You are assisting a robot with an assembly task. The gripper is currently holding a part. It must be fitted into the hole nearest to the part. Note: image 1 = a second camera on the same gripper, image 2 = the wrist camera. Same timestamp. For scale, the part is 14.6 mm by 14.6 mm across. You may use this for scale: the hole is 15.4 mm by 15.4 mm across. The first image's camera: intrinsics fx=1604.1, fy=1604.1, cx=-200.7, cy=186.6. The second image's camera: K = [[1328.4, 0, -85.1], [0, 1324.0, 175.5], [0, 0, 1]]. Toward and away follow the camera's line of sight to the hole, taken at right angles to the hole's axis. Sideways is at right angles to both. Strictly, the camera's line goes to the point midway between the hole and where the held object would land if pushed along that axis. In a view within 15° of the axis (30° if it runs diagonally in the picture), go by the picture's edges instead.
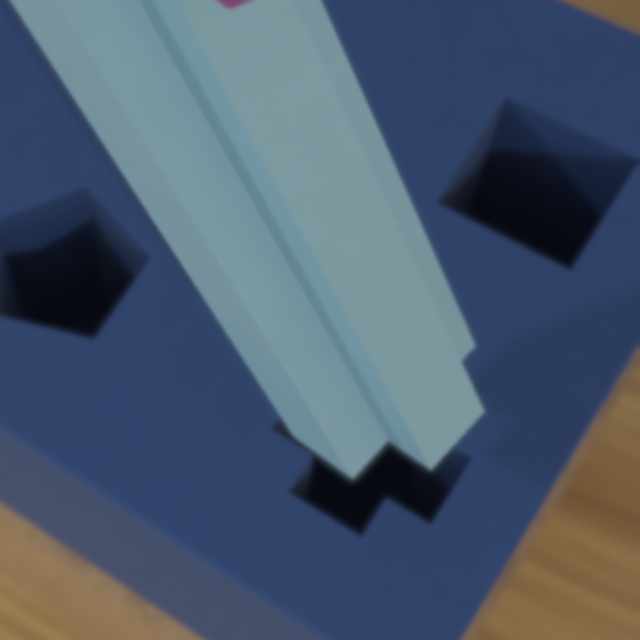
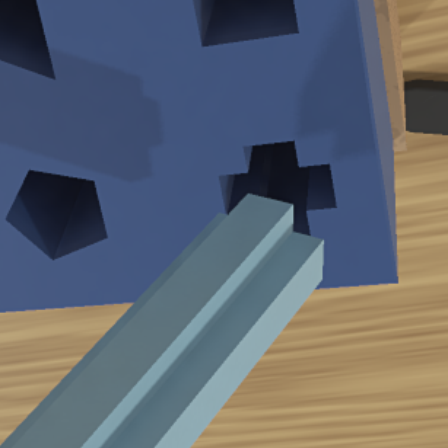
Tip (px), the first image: (383, 391)
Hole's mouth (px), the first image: (369, 443)
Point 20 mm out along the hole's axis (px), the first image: (389, 374)
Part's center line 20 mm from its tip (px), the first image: (312, 261)
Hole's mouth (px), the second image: (277, 191)
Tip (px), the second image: (269, 245)
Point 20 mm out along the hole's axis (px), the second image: (268, 264)
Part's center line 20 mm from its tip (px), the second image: (200, 326)
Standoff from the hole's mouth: 15.2 mm
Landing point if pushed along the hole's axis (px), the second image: (276, 191)
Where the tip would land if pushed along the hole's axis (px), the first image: (369, 442)
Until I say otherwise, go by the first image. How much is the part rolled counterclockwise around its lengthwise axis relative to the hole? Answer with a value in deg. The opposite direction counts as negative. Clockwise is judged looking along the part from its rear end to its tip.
-10
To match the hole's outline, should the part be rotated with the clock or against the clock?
against
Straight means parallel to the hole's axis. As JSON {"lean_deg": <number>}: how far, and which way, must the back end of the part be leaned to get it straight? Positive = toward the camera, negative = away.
{"lean_deg": 6}
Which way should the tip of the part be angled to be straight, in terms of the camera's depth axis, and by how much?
Away from the camera, 6°
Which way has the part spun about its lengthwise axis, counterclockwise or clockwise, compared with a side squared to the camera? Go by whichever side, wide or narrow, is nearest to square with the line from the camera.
Counterclockwise
